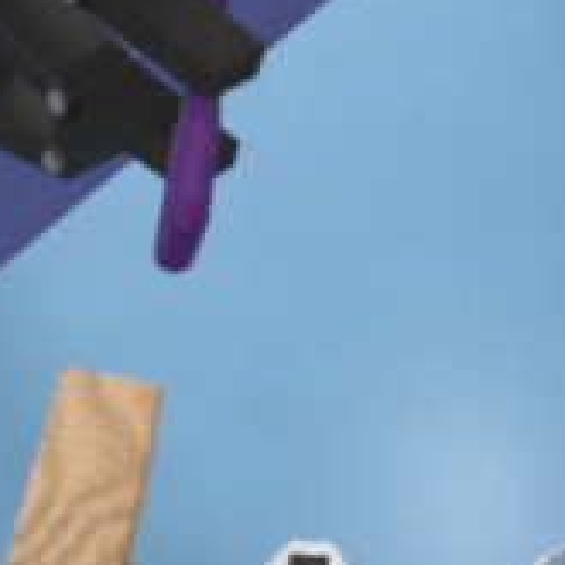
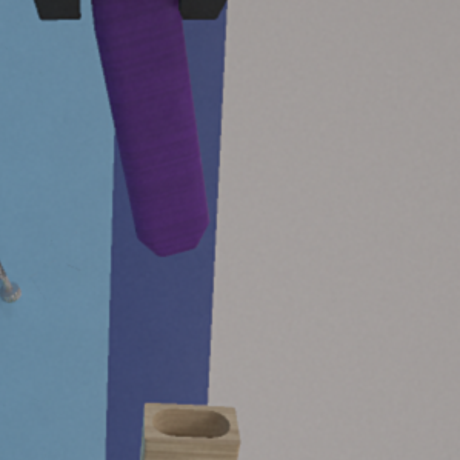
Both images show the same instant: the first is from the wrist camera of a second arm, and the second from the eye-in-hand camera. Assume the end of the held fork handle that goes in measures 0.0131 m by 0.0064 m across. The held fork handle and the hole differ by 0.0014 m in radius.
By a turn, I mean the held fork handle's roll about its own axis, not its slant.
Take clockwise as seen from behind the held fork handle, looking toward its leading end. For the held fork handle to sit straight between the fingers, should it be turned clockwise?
yes
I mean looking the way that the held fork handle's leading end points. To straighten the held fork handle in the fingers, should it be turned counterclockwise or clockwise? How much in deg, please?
7 degrees clockwise
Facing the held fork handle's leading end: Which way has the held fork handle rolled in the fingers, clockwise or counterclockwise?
clockwise
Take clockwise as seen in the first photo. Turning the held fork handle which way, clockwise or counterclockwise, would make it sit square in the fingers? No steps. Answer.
counterclockwise
